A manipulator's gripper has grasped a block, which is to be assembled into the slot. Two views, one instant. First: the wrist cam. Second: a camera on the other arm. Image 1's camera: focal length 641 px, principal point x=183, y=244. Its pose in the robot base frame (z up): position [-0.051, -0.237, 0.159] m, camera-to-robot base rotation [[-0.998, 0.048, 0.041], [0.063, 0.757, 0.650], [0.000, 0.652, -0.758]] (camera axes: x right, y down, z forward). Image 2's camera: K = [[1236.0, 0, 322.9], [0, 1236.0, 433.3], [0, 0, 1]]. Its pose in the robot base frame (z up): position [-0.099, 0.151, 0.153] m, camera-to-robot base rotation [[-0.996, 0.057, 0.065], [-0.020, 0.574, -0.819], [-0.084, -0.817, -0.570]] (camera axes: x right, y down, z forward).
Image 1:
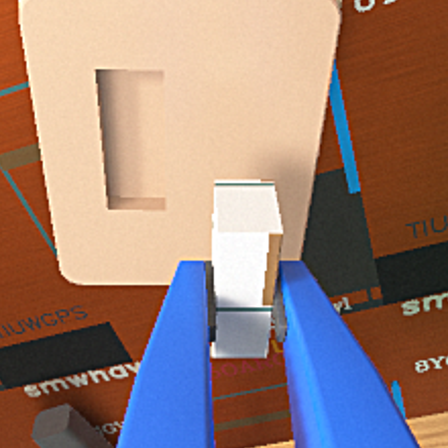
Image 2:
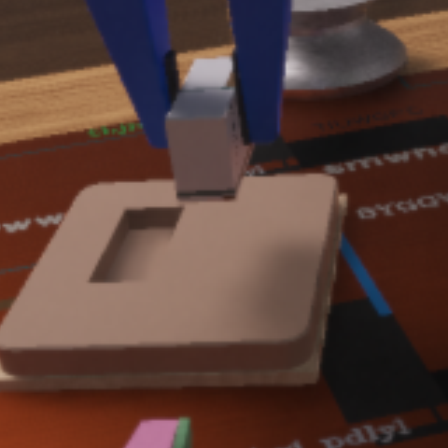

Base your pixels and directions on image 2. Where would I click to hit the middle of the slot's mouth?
x=138, y=242
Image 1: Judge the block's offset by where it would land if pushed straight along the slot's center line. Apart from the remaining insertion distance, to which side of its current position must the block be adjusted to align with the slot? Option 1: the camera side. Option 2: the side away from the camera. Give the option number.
1
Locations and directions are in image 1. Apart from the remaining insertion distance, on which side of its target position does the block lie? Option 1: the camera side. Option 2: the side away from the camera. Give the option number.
2
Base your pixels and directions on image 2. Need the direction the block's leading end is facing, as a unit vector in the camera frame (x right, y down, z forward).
[0.08, 0.82, 0.57]
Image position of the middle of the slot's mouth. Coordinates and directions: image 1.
x=133, y=145
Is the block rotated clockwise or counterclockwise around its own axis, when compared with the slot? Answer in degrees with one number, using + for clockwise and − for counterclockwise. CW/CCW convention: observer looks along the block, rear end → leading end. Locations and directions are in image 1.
0
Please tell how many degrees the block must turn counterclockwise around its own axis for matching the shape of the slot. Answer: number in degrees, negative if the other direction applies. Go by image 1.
0
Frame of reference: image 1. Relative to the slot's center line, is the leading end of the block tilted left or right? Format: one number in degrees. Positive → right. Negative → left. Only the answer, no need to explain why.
0
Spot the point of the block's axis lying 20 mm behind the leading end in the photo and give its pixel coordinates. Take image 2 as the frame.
x=209, y=86
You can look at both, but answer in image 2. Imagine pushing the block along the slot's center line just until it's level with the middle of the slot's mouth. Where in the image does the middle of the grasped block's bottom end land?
x=233, y=261
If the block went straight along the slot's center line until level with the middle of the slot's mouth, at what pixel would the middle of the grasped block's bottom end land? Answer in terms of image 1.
x=232, y=185
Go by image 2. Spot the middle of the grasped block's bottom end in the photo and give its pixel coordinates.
x=220, y=167
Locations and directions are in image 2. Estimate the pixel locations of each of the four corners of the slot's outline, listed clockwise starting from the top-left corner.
x=125, y=208, x=184, y=206, x=153, y=281, x=87, y=283
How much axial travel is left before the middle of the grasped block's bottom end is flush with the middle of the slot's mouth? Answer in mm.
25.6 mm
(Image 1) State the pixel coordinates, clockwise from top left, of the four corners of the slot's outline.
x=94, y=69, x=163, y=69, x=165, y=210, x=107, y=210
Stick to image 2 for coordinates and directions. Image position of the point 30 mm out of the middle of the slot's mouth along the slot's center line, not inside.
x=118, y=134
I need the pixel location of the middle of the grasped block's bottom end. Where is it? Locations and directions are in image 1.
x=238, y=244
